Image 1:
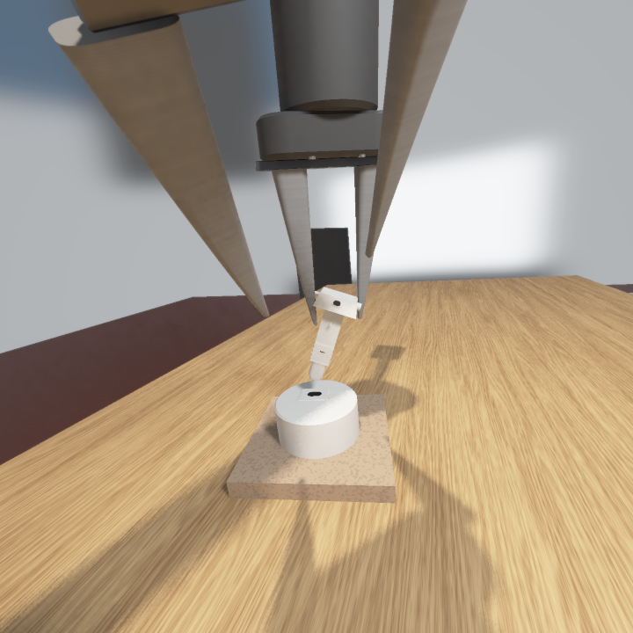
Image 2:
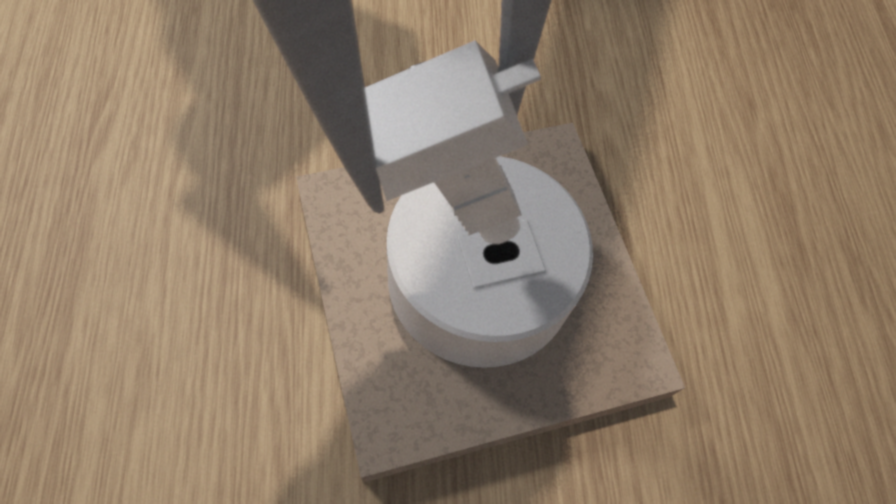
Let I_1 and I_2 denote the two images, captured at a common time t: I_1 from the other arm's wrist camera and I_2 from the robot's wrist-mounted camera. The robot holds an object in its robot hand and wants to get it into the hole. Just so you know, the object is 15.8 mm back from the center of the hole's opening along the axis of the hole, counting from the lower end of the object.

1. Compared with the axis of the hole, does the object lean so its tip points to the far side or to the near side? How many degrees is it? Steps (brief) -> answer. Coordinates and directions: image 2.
Tip at (503, 233)
50 mm back along its center line: (464, 167)
If it were straight, that would be at (529, 151)
The difference has a component of 27.9 px to the near side
At about 3.08 px/mm, that's 27.9 / 3.08 = 9.1 mm
Its top leans asin(9.1 / 50) = 10° that way, so its tip points to the far side
Answer: Far side, 10°
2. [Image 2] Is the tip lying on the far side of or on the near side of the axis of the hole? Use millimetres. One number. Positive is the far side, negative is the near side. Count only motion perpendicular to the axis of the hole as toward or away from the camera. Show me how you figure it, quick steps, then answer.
Image 2: tip at (503, 233), hole at (501, 252)
Image 1: tip at (314, 378), hole at (314, 393)
Let g be the gap along the axis, d the offset away from image 2's camera, and s the offset to the right in image 2
s ≈ -1.3 mm
In image 2 it looks 6.2 mm out along the axis: 0.45 g + 0.89 d + 0.01 s = 6.2
In image 1 it looks 13.7 mm out along the axis: 0.88 g - 0.34 d + 0.35 s = 13.7
Solving: g = 15.7 mm, d = -1.0 mm
Answer: -1.0
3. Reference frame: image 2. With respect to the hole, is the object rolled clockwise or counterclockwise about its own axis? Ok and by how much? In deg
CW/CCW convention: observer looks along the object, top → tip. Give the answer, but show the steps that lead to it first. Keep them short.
Across its tip, its midline runs from (490, 238) to (516, 228)
Matched to the hole, that would run from (490, 238) to (516, 228)
So it's rolled about 0°
Answer: 0°
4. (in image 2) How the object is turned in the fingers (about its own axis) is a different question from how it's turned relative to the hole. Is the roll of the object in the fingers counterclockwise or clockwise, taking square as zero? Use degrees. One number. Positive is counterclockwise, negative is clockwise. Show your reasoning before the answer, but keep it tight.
Across its tip, its midline runs from (490, 238) to (516, 228)
Square in the fingers, that would run from (493, 242) to (514, 224)
So it's rolled about 22° clockwise
Answer: -22
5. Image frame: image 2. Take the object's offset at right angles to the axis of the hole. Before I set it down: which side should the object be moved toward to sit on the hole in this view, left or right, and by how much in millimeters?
Right, 1.3 millimeters
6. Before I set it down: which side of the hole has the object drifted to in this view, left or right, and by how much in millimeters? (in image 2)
Left, 1.3 millimeters
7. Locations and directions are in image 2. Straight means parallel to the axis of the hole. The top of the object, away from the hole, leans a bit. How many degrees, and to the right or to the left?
18° to the left
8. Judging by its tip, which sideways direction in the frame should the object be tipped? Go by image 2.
Left
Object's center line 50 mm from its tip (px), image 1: (329, 329)
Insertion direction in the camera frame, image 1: [0.09, 0.96, 0.26]
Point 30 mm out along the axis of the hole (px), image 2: (514, 212)
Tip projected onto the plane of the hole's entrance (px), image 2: (497, 253)
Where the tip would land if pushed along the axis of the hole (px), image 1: (316, 393)
